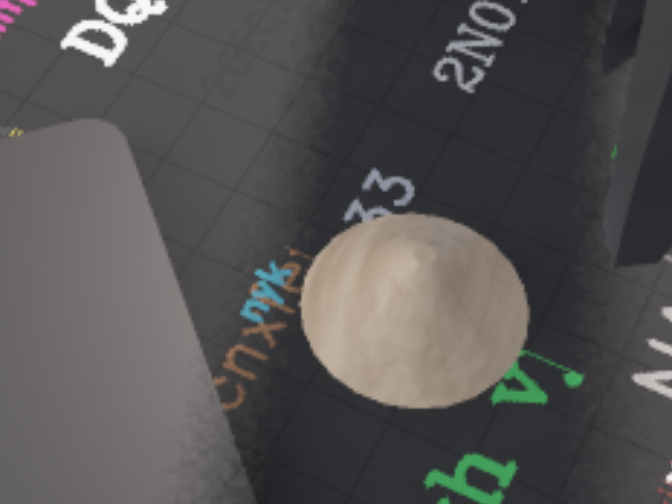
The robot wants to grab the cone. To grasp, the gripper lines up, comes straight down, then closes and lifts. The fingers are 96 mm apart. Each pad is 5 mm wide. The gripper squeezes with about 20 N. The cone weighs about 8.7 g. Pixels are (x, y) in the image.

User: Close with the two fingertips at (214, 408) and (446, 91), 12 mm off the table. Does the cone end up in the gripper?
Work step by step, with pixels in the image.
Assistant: Way in: clear.
Between the pads: nothing. They close 5 mm short of it.
Answer: No.
